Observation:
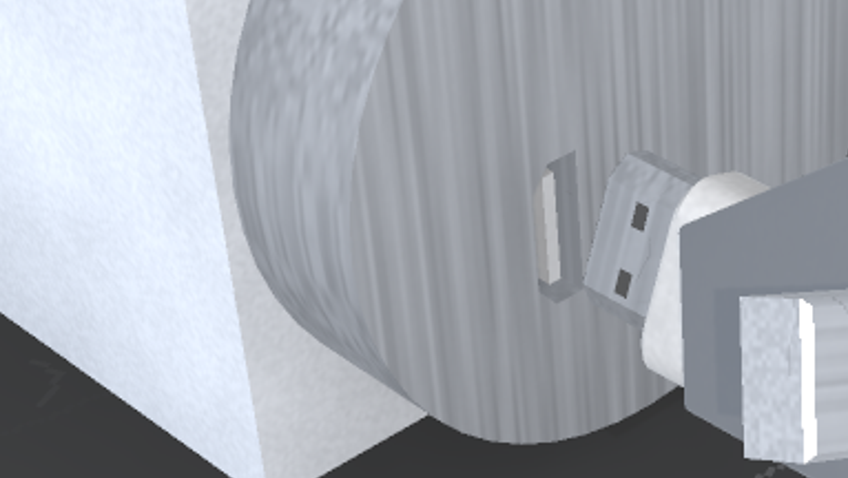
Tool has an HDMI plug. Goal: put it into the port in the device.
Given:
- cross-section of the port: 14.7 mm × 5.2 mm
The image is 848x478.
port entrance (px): [557, 232]
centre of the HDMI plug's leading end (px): [609, 227]
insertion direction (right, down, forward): [-0.74, -0.47, 0.48]
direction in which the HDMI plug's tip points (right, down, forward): [-0.80, -0.45, 0.39]
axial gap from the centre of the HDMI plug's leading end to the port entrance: 7 mm
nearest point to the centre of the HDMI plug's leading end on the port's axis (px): [609, 263]
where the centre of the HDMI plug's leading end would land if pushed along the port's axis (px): [557, 196]

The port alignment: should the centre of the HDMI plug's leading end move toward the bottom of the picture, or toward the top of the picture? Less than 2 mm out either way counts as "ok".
down

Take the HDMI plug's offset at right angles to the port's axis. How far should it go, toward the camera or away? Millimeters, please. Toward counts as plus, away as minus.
-2 mm

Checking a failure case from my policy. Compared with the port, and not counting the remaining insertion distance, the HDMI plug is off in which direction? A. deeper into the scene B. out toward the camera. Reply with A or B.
B

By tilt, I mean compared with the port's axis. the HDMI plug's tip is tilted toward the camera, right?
yes

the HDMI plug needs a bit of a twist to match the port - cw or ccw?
ccw

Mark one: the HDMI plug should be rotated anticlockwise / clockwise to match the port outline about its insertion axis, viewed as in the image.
anticlockwise
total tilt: 6.3°
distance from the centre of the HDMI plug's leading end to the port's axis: 4 mm
